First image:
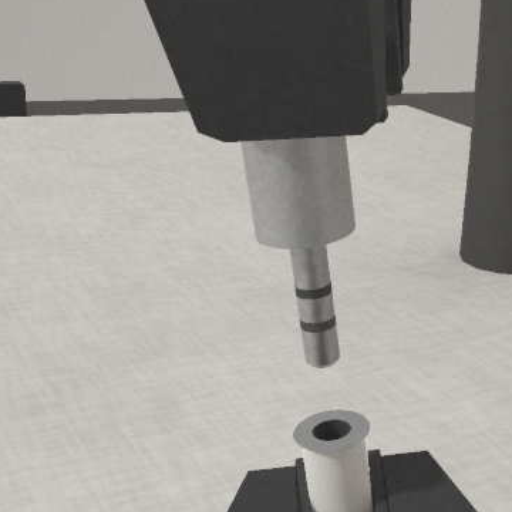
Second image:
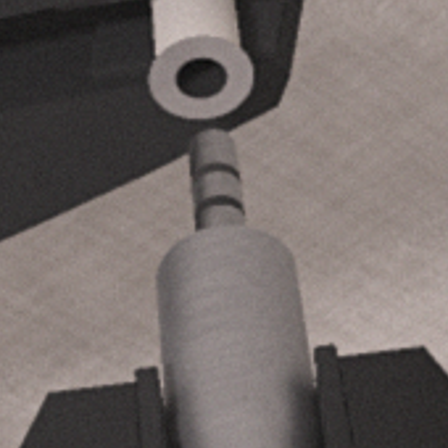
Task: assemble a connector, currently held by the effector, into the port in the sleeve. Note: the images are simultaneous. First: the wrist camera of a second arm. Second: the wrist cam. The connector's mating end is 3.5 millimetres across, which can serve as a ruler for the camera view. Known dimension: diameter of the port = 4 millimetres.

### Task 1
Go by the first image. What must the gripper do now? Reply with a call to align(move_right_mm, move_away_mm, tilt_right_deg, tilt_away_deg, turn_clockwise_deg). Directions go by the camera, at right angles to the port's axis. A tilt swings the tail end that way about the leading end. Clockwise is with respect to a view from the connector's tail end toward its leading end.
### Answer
align(-0.1, -0.2, 0, 0, 0)

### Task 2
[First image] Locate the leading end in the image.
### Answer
(323, 362)

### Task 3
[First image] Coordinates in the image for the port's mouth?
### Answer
(331, 430)

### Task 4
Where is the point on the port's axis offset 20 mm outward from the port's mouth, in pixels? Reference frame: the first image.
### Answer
(307, 249)

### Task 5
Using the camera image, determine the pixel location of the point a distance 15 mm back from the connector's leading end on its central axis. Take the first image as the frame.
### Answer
(304, 220)

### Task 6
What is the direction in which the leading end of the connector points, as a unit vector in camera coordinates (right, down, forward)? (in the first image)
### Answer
[0.09, 0.91, 0.40]

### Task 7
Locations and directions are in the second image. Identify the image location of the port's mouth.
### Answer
(201, 78)

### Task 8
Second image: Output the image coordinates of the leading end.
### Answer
(211, 143)

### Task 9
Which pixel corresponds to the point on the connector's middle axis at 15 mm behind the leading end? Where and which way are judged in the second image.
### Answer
(227, 287)

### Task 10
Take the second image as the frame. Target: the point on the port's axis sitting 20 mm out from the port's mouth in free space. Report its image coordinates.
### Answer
(221, 258)

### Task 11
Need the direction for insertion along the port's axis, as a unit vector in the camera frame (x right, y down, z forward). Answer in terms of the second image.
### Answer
[-0.12, -0.62, 0.77]

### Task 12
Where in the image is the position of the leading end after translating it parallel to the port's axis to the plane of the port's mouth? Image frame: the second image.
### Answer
(203, 78)

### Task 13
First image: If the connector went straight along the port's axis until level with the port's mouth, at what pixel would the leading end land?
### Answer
(332, 429)
